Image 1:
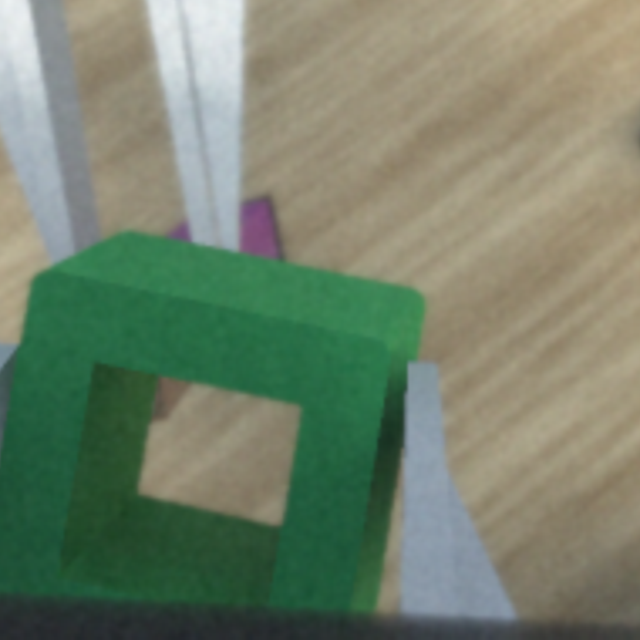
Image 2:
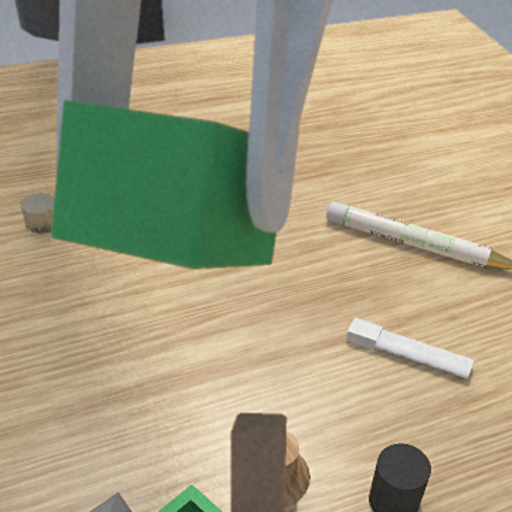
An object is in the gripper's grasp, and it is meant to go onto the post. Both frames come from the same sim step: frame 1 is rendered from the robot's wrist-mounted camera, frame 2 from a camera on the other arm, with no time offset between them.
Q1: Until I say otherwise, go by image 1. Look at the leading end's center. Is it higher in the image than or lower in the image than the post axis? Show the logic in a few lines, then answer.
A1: Leading end at (243, 419), post at (113, 385)
Gap along the axis ≈ 24.7 mm
Pushed straight on, it lands at (270, 359)
Its miss has a component of 26.9 px up in the image
Scale that way ≈ 11.98 px/mm
Offset = 26.9 / 11.98 = 2.2 mm
Answer: Higher
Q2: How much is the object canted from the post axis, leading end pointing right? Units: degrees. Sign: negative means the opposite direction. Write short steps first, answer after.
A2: Leading end at (243, 419)
10 mm back along its center line: (209, 457)
If it were straight, that would be at (229, 451)
The difference has a component of 19.3 px left
At about 15.0 px/mm, that's 19.3 / 15.0 = 1.3 mm
Its tail end leans asin(1.3 / 10) = 7° that way, so its leading end points right
Answer: 7
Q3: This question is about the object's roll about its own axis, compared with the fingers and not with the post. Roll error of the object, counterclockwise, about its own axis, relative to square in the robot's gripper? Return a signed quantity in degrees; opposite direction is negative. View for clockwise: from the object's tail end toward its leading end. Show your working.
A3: Across its leading end, its midline runs from (89, 385) to (402, 455)
Square in the fingers, that would run from (87, 406) to (404, 433)
So it's rolled about 8° clockwise
Answer: -8
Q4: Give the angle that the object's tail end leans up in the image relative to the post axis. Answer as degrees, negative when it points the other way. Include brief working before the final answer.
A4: Leading end at (243, 419)
10 mm back along its center line: (209, 457)
If it were straight, that would be at (229, 451)
The difference has a component of 6.4 px down in the image
At about 15.6 px/mm, that's 6.4 / 15.6 = 0.4 mm
Its tail end leans asin(0.4 / 10) = 2° that way, so its leading end points up in the image
Answer: -2
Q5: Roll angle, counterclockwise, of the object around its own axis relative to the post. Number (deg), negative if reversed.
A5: -22
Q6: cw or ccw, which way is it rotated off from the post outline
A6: cw
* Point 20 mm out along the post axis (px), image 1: (67, 436)
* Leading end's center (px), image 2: (167, 252)
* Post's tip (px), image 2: (259, 419)
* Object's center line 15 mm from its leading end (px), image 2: (181, 146)
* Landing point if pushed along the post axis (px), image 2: (169, 415)
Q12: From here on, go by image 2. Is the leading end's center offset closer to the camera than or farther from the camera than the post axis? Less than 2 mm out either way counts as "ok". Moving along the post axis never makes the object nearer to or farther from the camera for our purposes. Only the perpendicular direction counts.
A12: Farther
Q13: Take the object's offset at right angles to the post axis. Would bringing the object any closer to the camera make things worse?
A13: No
